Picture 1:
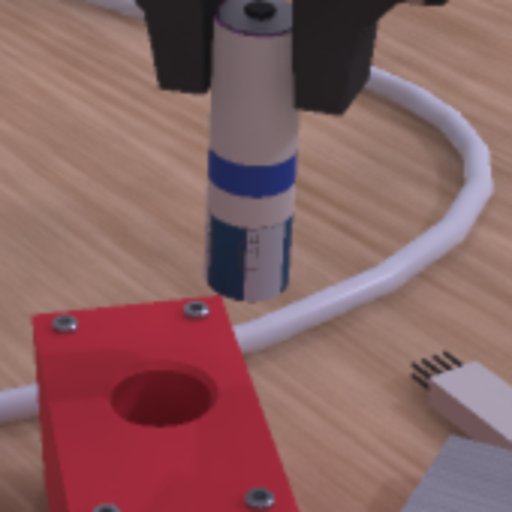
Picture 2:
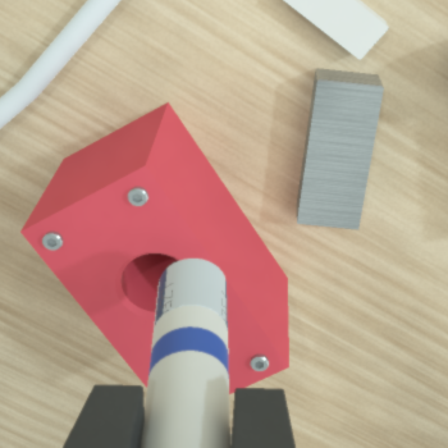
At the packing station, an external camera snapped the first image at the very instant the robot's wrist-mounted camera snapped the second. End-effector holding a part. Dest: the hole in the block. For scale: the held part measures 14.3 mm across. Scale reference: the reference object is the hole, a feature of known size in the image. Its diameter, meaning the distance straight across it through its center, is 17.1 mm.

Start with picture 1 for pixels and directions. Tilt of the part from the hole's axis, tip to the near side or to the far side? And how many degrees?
3° to the far side
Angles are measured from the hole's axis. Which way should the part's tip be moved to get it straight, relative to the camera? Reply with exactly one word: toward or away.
toward
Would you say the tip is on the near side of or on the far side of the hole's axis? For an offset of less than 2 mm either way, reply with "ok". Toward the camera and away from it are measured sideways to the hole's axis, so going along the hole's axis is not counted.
far side
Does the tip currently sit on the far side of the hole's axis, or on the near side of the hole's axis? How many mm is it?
8.3 mm to the far side
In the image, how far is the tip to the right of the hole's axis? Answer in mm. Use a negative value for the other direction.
15.1
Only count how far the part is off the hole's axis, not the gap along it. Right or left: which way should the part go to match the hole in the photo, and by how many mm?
Left, 15.1 mm
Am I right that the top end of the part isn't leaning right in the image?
No
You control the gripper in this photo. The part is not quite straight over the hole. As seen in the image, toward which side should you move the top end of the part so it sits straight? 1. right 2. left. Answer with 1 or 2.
2
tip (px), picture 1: (246, 278)
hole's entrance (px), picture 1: (160, 392)
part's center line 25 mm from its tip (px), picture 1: (252, 150)
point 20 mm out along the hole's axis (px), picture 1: (155, 290)
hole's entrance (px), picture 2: (155, 286)
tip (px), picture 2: (192, 285)
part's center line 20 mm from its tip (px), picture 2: (189, 355)
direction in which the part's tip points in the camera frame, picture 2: [-0.09, -0.37, 0.92]
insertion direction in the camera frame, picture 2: [0.00, -0.35, 0.94]
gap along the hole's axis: 16.8 mm
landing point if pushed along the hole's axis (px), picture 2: (200, 239)
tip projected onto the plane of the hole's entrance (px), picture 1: (248, 363)
